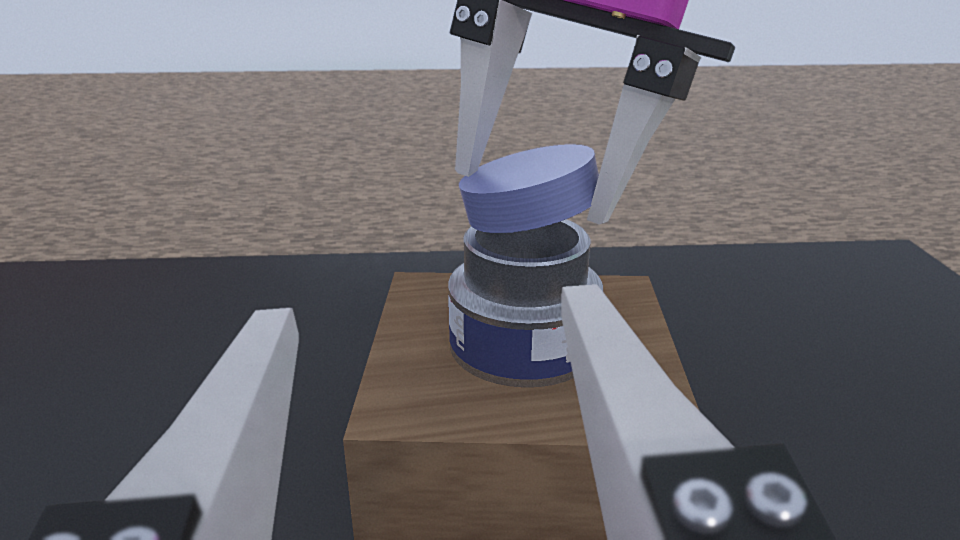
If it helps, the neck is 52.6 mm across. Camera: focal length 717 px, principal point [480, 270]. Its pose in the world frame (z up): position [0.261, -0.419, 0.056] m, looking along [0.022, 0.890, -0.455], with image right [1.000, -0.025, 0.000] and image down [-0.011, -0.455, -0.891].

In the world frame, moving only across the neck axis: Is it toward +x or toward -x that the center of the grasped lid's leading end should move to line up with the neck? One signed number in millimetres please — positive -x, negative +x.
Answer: 3.4
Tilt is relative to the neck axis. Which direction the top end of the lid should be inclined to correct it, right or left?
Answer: It should be inclined to the right.
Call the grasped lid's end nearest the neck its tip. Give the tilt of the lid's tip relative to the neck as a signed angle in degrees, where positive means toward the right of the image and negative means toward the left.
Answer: +15°
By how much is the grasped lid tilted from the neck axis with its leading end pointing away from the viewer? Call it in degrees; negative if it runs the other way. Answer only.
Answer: -3
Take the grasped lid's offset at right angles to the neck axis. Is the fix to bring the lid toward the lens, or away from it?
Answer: Toward the lens, 5.7 mm.
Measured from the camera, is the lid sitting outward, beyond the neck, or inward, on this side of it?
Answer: Outward
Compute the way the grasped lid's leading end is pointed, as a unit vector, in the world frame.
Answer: [0.25, -0.08, -0.96]
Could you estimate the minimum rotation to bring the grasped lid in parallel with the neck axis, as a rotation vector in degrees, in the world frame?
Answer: [5, 14, 0]
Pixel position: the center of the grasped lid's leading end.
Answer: [534, 205]
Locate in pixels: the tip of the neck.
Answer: [526, 235]
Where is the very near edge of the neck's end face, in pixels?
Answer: [525, 262]
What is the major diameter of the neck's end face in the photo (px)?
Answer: 121
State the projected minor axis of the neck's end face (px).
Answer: 50
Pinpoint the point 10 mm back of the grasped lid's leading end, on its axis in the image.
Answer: [529, 183]
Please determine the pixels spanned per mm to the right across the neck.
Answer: 2.4
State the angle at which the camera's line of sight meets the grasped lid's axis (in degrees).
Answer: 72
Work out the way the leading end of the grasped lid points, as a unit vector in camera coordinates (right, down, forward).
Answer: [0.25, 0.89, 0.37]
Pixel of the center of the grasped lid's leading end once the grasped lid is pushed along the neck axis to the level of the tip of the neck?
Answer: [533, 230]
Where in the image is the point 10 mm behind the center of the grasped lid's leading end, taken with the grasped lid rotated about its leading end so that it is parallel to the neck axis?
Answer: [535, 182]
